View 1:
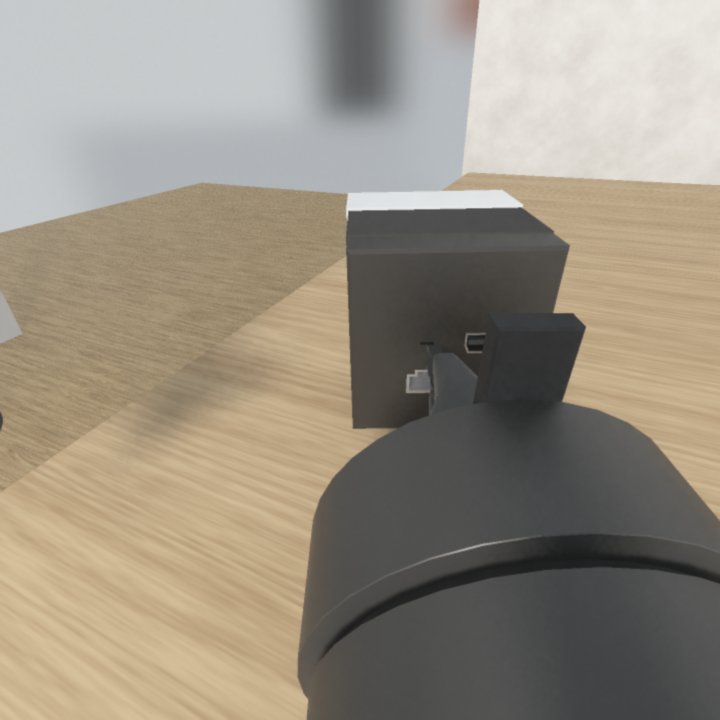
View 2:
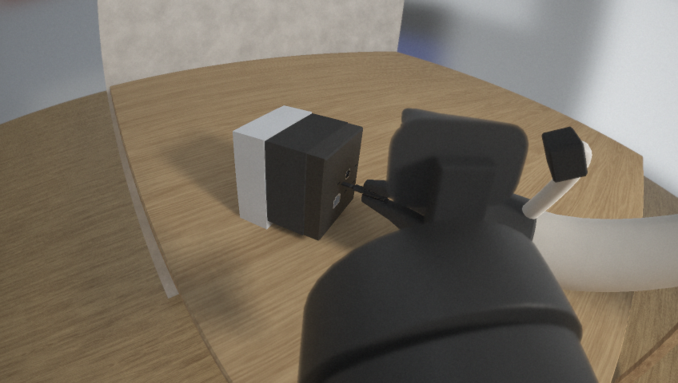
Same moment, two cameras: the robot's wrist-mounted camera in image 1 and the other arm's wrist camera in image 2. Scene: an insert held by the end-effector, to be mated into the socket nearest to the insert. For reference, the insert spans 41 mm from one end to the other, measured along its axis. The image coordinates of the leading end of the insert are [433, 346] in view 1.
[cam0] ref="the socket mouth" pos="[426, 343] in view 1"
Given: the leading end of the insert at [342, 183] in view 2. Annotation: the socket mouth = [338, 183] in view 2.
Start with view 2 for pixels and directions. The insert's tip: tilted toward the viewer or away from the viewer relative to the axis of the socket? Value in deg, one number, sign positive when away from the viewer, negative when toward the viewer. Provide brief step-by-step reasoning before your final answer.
If it were straight, the insert would be seen about 72° from end-on
It's seen about 72° from end-on
Its rear end leans 72 - 72 = 0°
Answer: 0
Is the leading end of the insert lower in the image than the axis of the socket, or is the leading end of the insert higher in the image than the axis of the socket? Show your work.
Tip at [342, 183], socket at [338, 183]
Gap along the axis ≈ 2.4 mm
Pushed straight in, it lands at [339, 182]
Its miss has a component of 1.6 px toward the top of the picture
Scale that way ≈ 1.12 px/mm
Offset = 1.6 / 1.12 = 1.4 mm
Answer: Higher
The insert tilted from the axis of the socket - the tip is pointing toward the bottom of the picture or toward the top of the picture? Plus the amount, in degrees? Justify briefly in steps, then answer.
Tip at [342, 183]
10 mm back along its center line: [352, 186]
If it were straight, that would be at [352, 186]
The difference has a component of 0.0 px toward the top of the picture
At about 1.13 px/mm, that's 0.0 / 1.13 = 0.0 mm
Its rear end leans asin(0.0 / 10) = 0° that way
Answer: 0 degrees
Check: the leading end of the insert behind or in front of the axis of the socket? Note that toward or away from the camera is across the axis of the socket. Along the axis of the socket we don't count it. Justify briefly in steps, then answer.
View 2: tip at [342, 183], socket at [338, 183]
View 1: tip at [433, 346], socket at [426, 343]
Let g be the gap along the axis, d the offset away from view 2's camera, and s the offset downward in view 2
s ≈ -1.4 mm
In view 2 it looks 2.9 mm out along the axis: 0.95 g + 0.32 d = 2.9
In view 1 it looks 2.4 mm across the axis (right is positive): 0.64 d - 0.77 s = 2.4
Solving: g = 2.4 mm, d = 2.1 mm
Answer: Behind
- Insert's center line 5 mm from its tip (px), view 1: [435, 353]
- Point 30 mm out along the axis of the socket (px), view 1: [438, 388]
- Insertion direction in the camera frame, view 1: [0.00, -0.54, 0.84]
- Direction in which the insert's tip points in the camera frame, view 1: [0.00, -0.54, 0.84]
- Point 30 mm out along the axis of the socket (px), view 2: [369, 194]
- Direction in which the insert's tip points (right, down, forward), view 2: [-0.90, -0.31, 0.31]
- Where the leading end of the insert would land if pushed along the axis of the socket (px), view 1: [433, 343]
